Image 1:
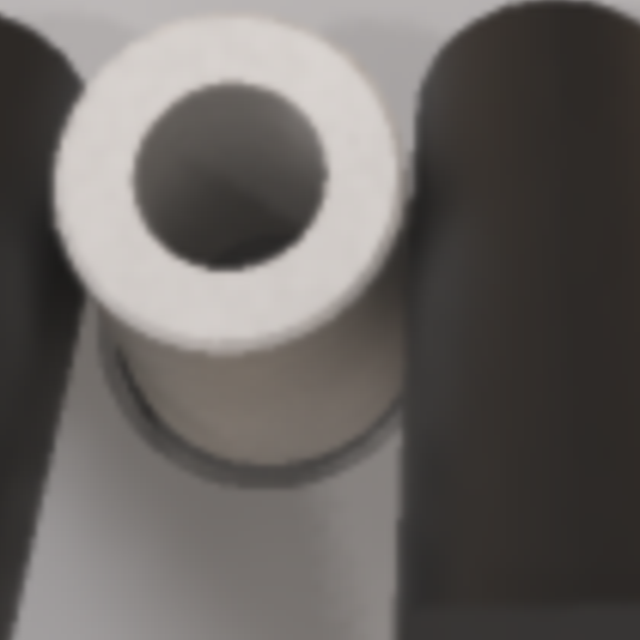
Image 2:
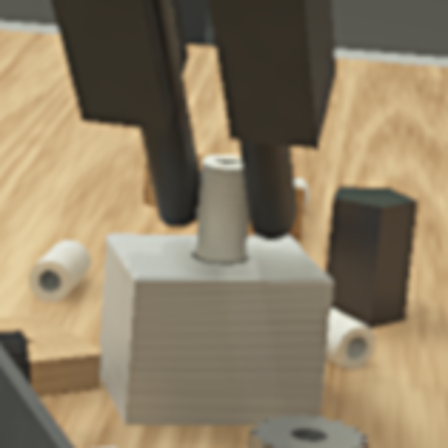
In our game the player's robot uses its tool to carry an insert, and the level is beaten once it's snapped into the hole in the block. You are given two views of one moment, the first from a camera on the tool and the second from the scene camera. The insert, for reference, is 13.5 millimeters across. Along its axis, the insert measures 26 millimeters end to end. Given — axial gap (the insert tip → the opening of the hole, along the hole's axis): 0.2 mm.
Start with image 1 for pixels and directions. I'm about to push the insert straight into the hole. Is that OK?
Yes. It's lined up and straight, so guide it straight in.
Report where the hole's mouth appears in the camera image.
(270, 314)
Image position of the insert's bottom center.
(273, 315)
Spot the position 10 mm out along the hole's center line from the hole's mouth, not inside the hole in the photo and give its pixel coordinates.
(255, 266)
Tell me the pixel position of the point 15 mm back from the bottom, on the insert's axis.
(250, 240)
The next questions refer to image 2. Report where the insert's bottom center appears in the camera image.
(220, 255)
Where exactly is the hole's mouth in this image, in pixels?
(220, 256)
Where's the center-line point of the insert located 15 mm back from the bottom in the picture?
(225, 201)
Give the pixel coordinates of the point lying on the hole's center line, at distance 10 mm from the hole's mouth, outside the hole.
(223, 220)
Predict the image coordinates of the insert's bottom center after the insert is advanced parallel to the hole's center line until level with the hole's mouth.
(220, 256)
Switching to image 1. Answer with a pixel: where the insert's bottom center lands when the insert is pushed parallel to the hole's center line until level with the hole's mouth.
(273, 315)
